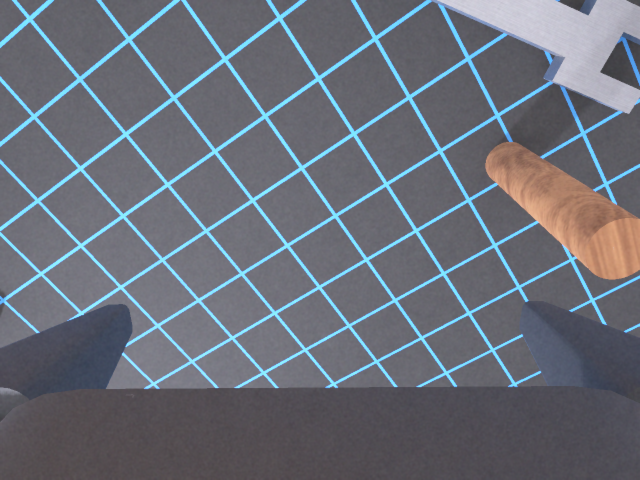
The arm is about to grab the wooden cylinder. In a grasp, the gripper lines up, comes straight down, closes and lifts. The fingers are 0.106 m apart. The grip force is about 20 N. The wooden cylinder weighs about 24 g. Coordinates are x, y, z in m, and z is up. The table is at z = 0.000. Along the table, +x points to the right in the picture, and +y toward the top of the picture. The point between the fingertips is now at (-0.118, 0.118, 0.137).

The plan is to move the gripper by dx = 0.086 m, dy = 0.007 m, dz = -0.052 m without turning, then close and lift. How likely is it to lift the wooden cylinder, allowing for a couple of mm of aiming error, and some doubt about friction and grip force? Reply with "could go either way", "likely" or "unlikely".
likely

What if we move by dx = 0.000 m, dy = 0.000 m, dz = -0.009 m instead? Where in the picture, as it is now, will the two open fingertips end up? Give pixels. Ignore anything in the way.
(142, 300) and (508, 297)

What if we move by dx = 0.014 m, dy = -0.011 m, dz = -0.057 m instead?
(224, 261) and (496, 258)

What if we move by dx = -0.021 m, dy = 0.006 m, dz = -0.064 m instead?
(133, 213) and (407, 211)

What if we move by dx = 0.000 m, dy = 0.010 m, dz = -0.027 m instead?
(156, 243) and (494, 240)
